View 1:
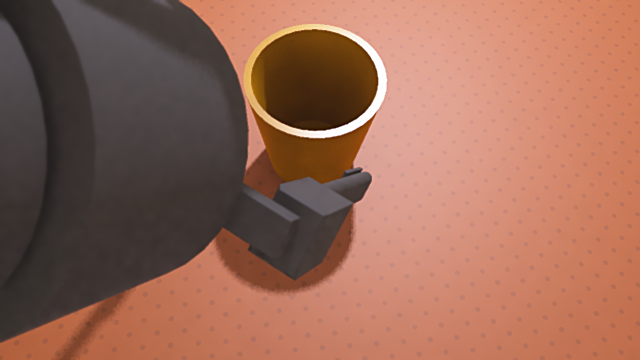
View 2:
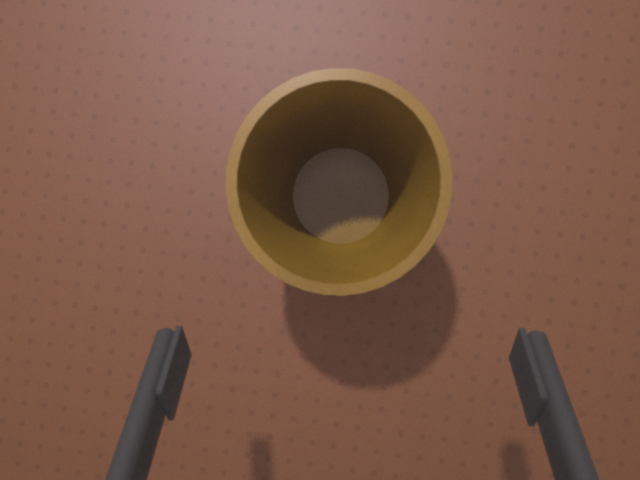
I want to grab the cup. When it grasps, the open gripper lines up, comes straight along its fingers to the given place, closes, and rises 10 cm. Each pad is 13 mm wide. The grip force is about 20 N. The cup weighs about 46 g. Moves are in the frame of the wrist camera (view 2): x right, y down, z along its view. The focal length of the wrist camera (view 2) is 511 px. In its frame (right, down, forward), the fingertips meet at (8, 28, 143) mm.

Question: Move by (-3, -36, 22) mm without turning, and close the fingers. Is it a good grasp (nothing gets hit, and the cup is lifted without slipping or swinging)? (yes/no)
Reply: yes

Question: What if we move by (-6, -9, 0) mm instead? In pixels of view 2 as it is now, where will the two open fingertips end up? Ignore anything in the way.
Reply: (164, 309) and (489, 310)
